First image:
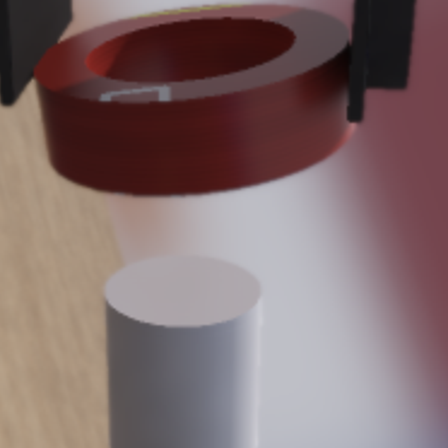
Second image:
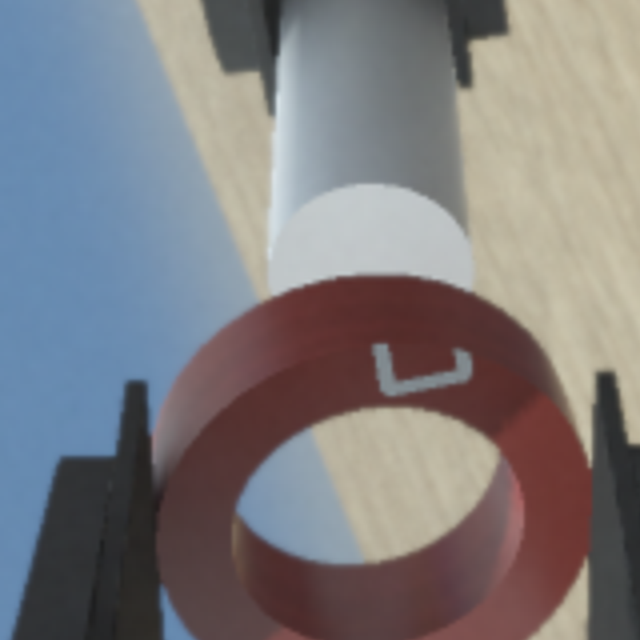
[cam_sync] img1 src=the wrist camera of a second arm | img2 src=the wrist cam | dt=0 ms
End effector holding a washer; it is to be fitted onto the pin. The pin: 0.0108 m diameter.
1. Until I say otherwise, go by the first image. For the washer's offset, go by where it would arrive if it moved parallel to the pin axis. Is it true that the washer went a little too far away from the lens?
Yes
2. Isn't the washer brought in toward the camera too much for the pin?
No
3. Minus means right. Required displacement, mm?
1.2 mm
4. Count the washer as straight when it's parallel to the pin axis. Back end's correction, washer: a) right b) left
a
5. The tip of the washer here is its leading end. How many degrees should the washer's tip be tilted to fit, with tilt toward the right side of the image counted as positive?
-7°
